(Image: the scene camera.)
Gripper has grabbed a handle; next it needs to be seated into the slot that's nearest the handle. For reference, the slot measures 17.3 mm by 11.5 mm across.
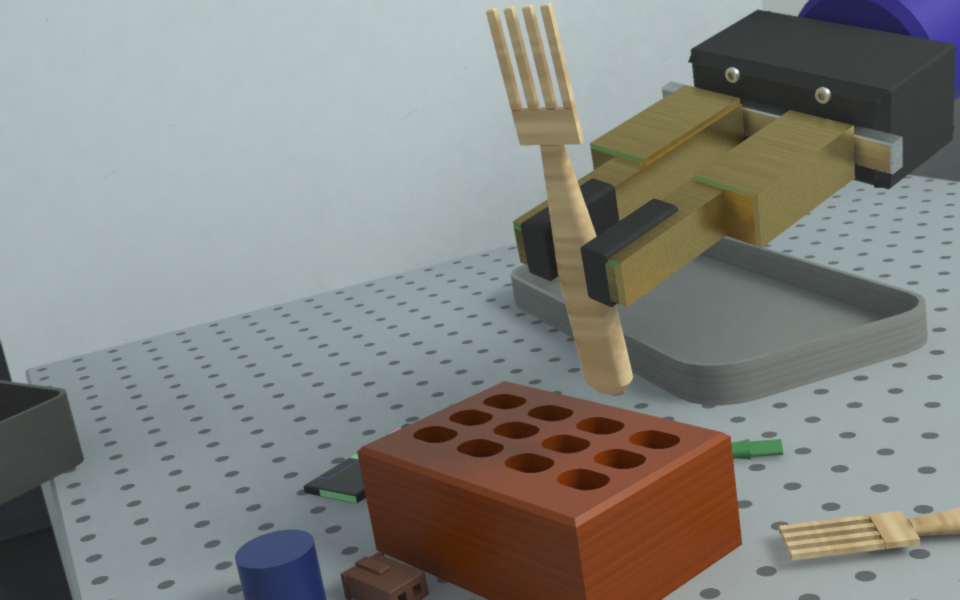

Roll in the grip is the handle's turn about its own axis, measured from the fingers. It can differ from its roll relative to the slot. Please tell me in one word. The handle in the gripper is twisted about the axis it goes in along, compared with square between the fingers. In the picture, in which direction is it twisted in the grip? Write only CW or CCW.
CCW

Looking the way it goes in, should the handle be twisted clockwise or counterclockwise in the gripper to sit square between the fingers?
It should be twisted clockwise in the gripper.

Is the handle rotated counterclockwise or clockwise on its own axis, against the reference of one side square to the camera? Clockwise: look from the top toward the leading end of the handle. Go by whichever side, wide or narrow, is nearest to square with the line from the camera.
clockwise

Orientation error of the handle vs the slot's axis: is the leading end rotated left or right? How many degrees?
right, 5°

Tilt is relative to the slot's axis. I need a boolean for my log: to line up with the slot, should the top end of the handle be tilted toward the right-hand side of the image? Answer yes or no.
yes

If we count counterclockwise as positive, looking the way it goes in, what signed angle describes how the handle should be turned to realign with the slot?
-16°

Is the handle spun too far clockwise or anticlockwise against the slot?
anticlockwise

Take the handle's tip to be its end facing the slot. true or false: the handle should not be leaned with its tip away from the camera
true

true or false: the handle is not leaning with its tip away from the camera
false

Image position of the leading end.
[611, 389]

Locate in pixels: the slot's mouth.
[619, 458]

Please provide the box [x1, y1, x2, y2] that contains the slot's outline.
[593, 448, 645, 469]

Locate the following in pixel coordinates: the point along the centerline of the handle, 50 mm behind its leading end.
[575, 243]

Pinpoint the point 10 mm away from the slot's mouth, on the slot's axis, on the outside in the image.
[615, 428]

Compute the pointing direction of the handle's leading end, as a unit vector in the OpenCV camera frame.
[0.25, 0.85, 0.47]

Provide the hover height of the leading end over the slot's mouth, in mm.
21.7 mm

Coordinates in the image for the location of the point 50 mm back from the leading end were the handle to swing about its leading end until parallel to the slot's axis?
[589, 226]

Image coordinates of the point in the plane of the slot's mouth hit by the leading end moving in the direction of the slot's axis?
[620, 455]

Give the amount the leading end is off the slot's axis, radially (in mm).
2.2 mm
